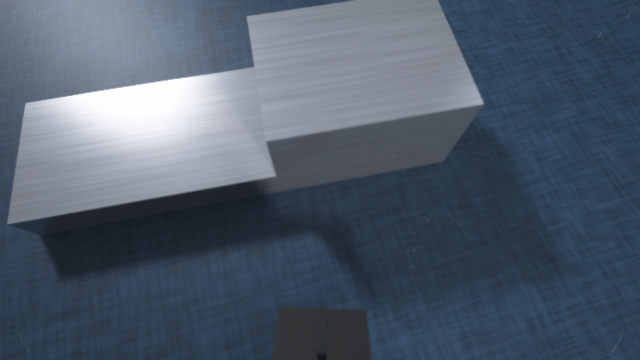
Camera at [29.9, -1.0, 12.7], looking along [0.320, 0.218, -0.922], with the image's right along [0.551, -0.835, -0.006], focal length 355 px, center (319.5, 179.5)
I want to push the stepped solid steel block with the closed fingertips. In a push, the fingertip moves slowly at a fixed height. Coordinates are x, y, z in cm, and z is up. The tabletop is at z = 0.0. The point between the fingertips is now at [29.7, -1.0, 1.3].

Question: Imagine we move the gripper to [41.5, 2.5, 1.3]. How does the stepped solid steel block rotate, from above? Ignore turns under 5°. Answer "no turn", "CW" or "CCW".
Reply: CCW

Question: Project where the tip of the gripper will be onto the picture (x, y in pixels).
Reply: [404, 29]

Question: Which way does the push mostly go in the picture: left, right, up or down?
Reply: up
